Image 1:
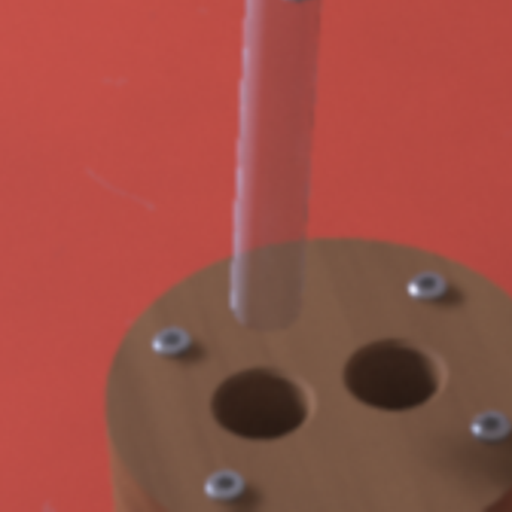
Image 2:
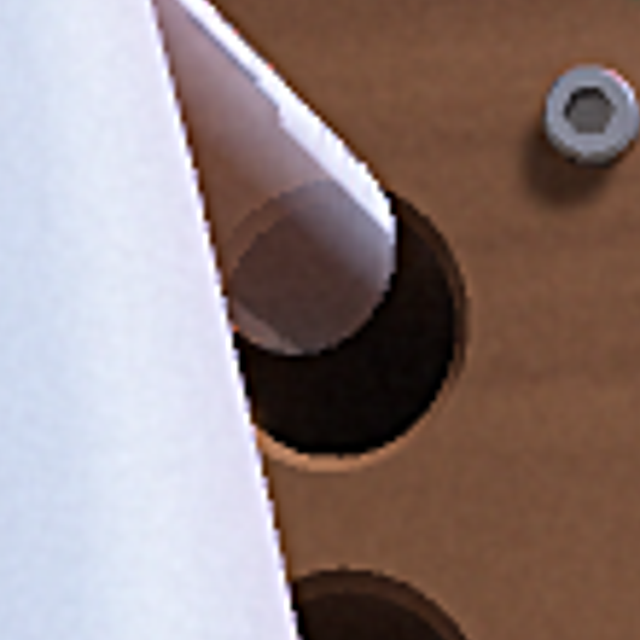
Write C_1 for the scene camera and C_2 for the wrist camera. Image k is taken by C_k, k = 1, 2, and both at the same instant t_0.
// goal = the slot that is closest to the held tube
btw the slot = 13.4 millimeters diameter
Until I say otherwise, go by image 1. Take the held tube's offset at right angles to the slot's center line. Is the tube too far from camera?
Yes
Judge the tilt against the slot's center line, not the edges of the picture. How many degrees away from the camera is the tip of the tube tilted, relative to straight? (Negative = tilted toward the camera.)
3°
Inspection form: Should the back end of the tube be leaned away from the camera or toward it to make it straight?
The back end should be leaned 3° away from the camera.
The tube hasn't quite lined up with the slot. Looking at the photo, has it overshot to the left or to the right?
It has overshot to the right.
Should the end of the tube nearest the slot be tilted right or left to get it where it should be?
right
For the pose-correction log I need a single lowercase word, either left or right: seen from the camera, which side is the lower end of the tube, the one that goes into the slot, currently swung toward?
left
